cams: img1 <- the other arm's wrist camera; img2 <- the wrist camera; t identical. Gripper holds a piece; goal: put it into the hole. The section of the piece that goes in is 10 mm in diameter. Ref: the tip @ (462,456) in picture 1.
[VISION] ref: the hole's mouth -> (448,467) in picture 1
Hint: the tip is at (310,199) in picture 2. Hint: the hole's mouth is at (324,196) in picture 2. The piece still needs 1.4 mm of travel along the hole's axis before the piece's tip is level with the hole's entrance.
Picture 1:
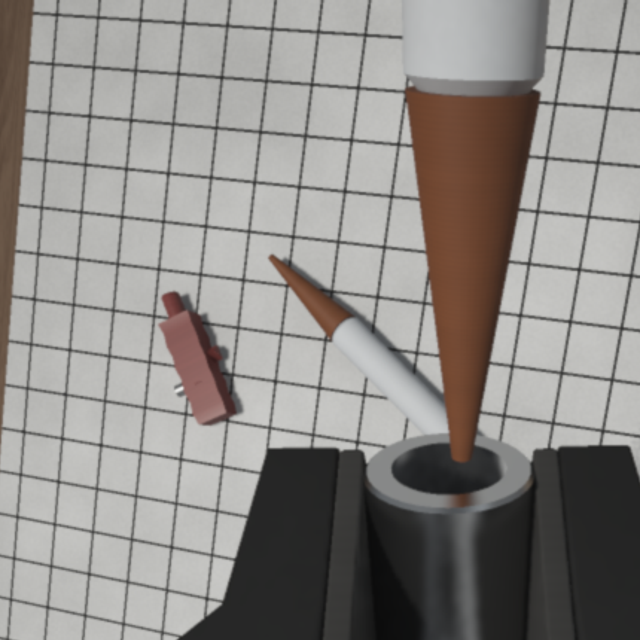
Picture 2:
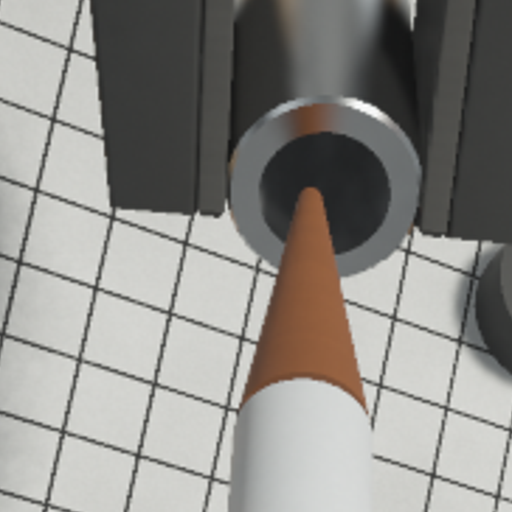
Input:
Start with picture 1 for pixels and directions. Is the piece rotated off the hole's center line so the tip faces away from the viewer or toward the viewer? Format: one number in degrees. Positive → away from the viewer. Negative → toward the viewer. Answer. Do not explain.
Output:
3

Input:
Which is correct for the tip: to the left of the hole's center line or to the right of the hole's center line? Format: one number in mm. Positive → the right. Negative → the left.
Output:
1.3

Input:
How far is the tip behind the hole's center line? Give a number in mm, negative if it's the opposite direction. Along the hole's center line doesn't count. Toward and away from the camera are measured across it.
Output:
-0.5

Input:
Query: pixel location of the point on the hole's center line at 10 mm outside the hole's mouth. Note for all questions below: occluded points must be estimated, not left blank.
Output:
(447,369)

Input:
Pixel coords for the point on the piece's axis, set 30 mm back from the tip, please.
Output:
(472,99)

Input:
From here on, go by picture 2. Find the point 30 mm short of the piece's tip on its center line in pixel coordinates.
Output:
(303,425)

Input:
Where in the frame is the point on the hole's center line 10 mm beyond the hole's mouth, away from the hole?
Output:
(325,270)

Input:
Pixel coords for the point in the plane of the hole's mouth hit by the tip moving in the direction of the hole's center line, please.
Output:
(310,189)

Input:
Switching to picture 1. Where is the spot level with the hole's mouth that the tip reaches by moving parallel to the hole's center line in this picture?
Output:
(462,469)
